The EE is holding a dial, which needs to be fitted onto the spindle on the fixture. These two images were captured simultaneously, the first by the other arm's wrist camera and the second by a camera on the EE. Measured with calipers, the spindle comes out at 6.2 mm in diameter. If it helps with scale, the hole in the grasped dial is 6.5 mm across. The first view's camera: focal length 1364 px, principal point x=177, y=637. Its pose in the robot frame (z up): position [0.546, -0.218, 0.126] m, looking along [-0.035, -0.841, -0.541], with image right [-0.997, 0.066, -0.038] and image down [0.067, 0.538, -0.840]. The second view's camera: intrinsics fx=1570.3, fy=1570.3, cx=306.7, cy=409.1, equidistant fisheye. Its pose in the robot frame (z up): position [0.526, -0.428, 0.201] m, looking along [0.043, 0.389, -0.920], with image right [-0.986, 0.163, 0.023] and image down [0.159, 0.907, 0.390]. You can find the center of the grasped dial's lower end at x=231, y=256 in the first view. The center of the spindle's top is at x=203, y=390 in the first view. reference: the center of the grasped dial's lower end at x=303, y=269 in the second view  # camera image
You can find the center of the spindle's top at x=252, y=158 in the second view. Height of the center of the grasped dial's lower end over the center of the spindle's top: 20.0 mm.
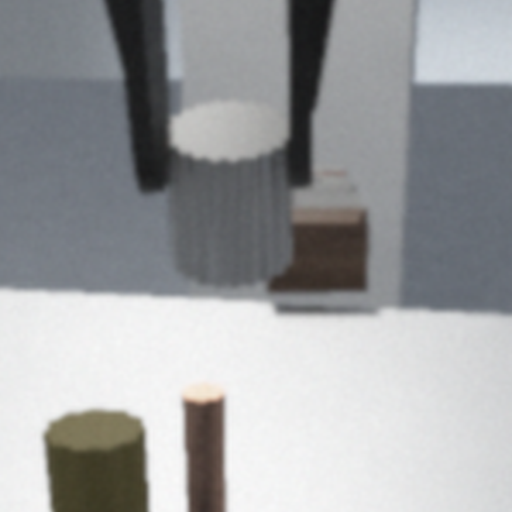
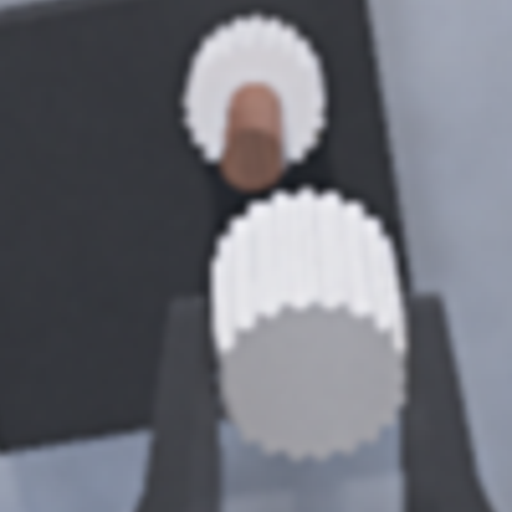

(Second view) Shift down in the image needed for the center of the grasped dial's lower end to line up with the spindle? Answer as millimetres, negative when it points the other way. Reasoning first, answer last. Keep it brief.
Leading end at x=303, y=269, spindle at x=252, y=158
Gap along the axis ≈ 20.0 mm
Pushed straight on, it lands at x=299, y=206
Its miss has a component of 48.6 px down in the image
Scale that way ≈ 9.98 px/mm
Offset = 48.6 / 9.98 = 4.9 mm
Answer: -4.9
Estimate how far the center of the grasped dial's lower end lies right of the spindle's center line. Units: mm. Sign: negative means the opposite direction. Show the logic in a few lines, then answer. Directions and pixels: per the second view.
Leading end at x=303, y=269, spindle at x=252, y=158
Gap along the axis ≈ 20.0 mm
Pushed straight on, it lands at x=299, y=206
Its miss has a component of 46.6 px right
Scale that way ≈ 10.35 px/mm
Offset = 46.6 / 10.35 = 4.5 mm
Answer: 4.5
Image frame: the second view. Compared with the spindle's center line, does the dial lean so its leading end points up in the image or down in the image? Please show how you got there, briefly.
Leading end at x=303, y=269
10 mm back along its center line: x=308, y=335
If it were straight, that would be at x=306, y=308
The difference has a component of 27.8 px down in the image
At about 11.85 px/mm, that's 27.8 / 11.85 = 2.3 mm
Its rear end leans asin(2.3 / 10) = 13° that way, so its leading end points up in the image
Answer: up
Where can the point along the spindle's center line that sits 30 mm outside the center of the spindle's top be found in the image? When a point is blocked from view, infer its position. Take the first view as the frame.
x=196, y=165
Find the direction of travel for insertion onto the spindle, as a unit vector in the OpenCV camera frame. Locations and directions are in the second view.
[-0.02, -0.39, 0.92]
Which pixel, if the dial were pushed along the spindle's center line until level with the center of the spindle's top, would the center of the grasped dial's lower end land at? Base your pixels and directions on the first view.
x=233, y=405
